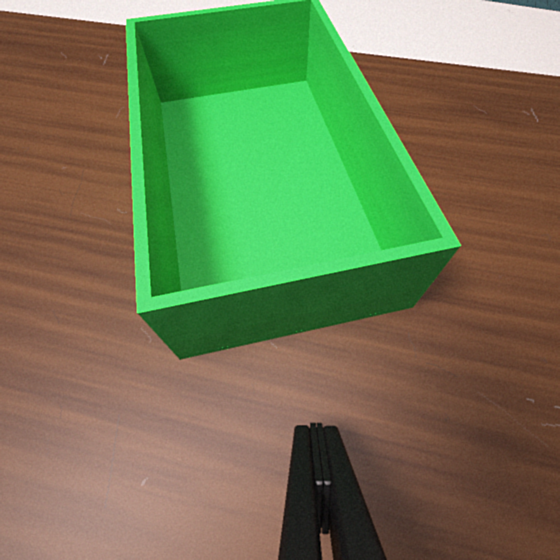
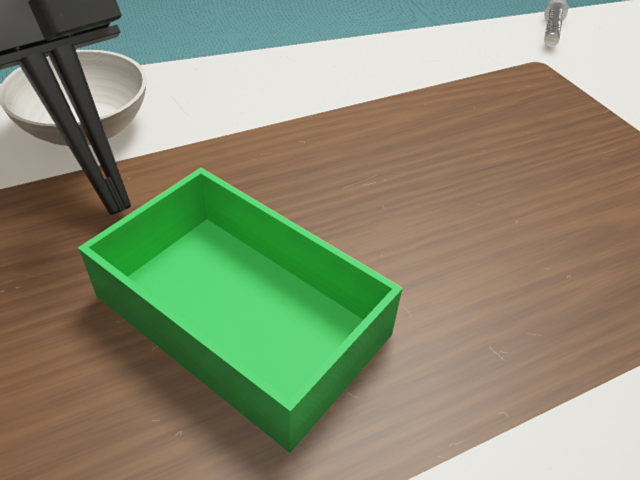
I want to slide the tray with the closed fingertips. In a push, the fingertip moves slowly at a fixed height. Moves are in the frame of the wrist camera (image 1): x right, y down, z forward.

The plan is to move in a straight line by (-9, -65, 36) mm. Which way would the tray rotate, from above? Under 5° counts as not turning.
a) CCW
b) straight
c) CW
b
